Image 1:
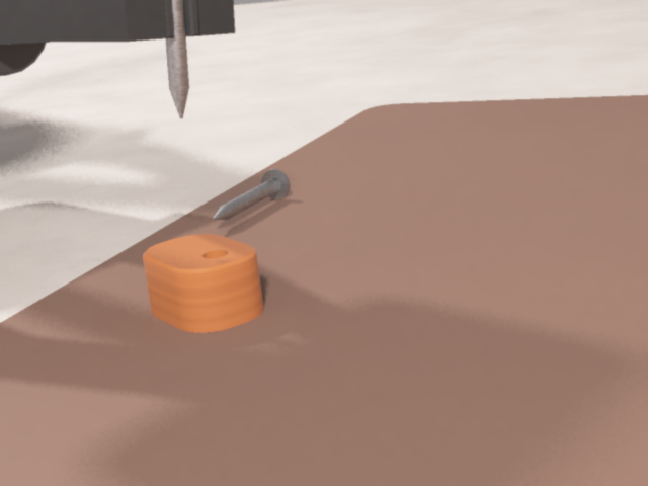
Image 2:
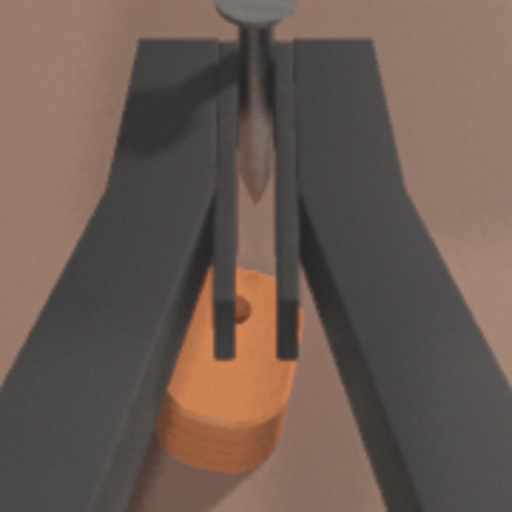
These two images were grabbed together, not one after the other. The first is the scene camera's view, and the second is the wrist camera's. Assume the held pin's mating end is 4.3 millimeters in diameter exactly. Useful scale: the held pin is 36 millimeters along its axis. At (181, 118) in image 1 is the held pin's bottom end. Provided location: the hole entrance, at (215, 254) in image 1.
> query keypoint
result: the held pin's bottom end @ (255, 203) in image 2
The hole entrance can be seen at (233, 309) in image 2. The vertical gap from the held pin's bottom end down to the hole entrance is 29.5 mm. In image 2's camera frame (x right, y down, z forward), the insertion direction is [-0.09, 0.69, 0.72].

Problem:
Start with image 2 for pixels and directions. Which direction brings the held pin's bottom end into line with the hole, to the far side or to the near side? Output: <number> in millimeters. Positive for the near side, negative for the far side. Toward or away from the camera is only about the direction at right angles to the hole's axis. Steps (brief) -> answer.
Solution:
Image 2: bottom at (255, 203), hole at (233, 309)
Image 1: bottom at (181, 118), hole at (215, 254)
Let g be the gap along the axis, d the offset away from image 2's camera, and s the offset to the right in image 2
s ≈ 1.1 mm
In image 2 it looks 14.1 mm out along the axis: 0.58 g + 0.82 d = 14.1
In image 1 it looks 29.0 mm out along the axis: 0.96 g - 0.25 d - 0.16 s = 29.0
Solving: g = 29.4 mm, d = -3.6 mm
Answer: -3.6
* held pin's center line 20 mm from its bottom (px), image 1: (174, 20)
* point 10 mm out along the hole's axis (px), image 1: (208, 209)
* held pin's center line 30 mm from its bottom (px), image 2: (255, 36)
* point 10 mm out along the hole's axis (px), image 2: (238, 269)
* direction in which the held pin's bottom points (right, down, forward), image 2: [0.00, 0.69, 0.72]
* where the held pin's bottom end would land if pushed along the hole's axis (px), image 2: (237, 329)
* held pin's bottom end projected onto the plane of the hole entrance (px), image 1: (201, 253)
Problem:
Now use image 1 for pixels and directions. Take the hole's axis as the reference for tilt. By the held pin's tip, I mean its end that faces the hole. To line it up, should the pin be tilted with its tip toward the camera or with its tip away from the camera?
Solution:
Tilt it 3° with its tip away from the camera.
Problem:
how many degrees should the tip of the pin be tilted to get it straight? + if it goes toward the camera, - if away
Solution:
-3°
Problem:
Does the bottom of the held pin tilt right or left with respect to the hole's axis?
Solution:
left
